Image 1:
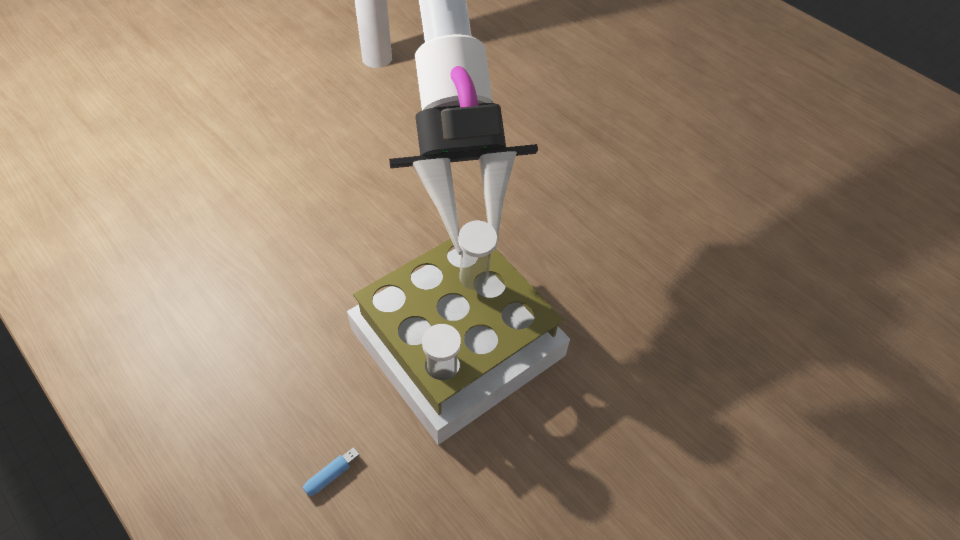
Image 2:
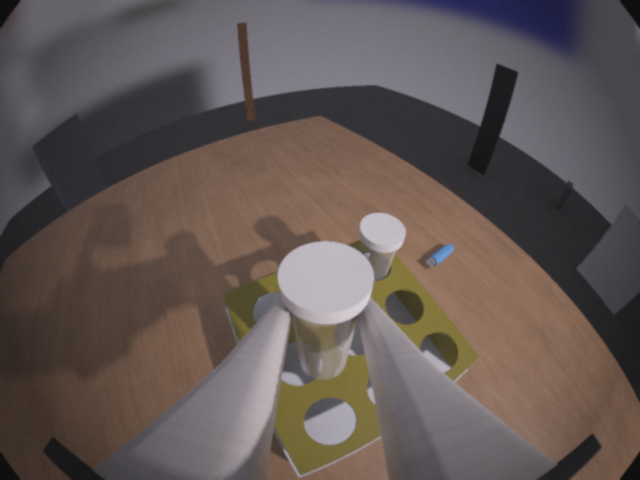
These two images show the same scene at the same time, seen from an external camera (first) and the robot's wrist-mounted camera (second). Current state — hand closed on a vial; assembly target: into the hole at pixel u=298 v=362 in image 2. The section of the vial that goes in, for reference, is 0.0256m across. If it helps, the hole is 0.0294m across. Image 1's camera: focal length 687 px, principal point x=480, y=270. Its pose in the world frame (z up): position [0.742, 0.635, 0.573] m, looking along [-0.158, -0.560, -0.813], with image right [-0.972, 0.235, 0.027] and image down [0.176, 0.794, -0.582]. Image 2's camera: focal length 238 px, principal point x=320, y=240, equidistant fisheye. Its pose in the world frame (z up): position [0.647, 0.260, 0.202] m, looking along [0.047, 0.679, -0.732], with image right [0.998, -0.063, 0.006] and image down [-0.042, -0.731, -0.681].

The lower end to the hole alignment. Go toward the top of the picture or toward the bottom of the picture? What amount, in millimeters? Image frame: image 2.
up, 0.9 mm
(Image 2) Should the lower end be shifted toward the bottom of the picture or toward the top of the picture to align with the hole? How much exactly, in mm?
up, 0.9 mm
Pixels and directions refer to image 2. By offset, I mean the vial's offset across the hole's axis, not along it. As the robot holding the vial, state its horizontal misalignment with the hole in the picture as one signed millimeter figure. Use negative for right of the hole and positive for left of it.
-14.7 mm
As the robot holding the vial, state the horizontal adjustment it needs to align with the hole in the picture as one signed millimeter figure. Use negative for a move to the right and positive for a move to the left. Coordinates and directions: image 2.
+14.7 mm
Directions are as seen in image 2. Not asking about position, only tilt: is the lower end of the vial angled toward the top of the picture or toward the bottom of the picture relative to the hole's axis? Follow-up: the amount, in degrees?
down, 7.9°
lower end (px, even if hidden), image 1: x=473, y=277
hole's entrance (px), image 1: x=489, y=284
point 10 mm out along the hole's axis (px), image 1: x=490, y=277
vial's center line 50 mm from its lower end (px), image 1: x=476, y=250
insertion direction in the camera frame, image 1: [-0.03, 0.58, 0.81]
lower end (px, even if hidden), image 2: x=323, y=359
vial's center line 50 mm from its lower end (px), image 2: x=324, y=310
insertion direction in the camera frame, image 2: [-0.01, 0.68, 0.73]
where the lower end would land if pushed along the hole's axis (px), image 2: x=322, y=364
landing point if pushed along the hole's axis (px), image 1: x=473, y=285
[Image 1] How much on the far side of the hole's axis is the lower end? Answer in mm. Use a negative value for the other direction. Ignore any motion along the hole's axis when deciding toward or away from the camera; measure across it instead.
-2.3
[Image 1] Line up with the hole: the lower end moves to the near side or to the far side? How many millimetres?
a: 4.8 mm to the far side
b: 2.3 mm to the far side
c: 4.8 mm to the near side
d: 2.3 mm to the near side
b
